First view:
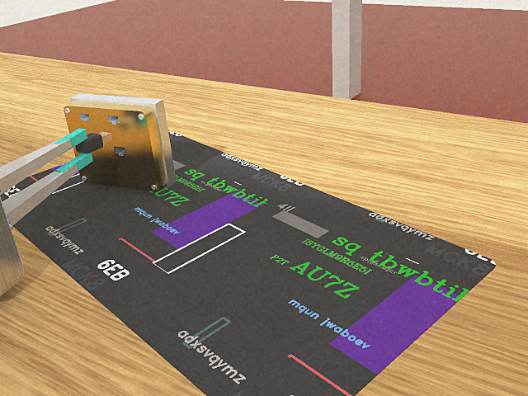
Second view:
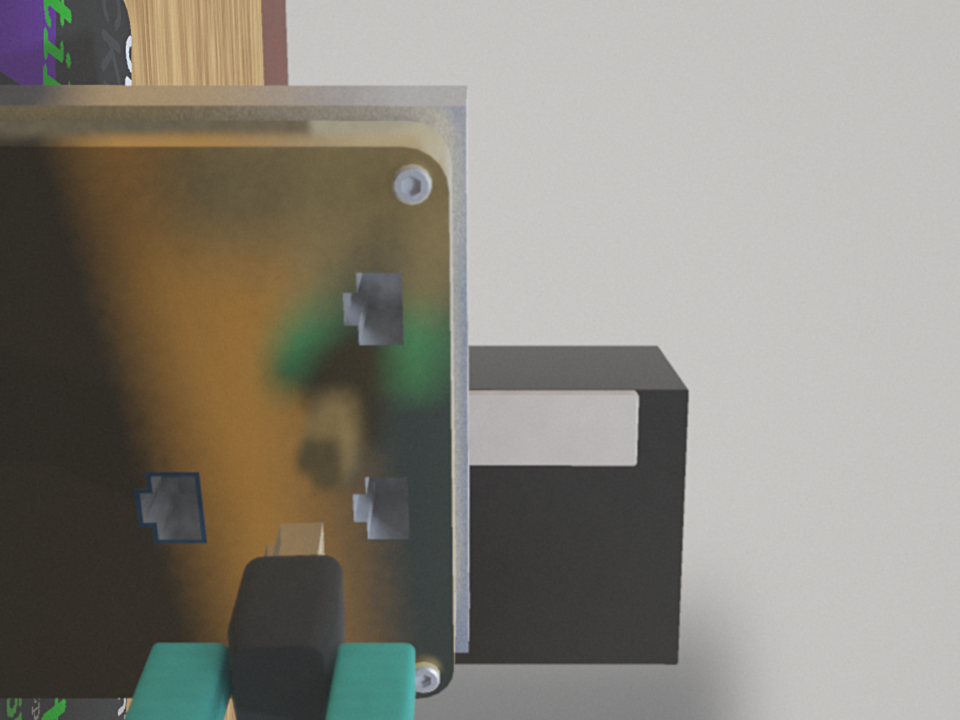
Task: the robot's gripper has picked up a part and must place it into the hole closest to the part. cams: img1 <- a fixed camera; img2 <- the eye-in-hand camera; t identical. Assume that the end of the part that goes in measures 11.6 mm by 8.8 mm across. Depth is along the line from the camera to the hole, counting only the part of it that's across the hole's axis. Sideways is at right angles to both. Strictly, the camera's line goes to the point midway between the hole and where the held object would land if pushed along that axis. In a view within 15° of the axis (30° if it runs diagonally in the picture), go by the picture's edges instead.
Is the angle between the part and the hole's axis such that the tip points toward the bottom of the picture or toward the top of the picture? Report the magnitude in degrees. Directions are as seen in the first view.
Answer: 7° down
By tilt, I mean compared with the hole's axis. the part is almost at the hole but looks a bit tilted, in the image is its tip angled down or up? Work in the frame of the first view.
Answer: its tip is angled down.
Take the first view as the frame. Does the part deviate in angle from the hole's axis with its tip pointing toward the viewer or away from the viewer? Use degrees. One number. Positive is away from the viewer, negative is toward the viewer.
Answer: -5
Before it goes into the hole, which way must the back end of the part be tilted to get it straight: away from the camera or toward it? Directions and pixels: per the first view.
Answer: The back end must be tilted 5° toward the camera.
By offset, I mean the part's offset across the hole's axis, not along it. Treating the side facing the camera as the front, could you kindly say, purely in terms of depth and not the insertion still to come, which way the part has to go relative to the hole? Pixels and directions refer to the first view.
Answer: Toward the front
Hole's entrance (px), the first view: (113, 119)
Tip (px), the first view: (107, 135)
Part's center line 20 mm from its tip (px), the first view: (93, 141)
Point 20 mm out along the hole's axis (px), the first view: (101, 126)
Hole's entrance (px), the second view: (387, 508)
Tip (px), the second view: (303, 556)
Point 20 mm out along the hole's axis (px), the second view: (378, 577)
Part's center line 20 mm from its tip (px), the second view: (292, 620)
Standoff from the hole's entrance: 14.4 mm
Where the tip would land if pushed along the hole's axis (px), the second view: (314, 508)
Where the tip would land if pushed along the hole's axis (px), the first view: (115, 130)
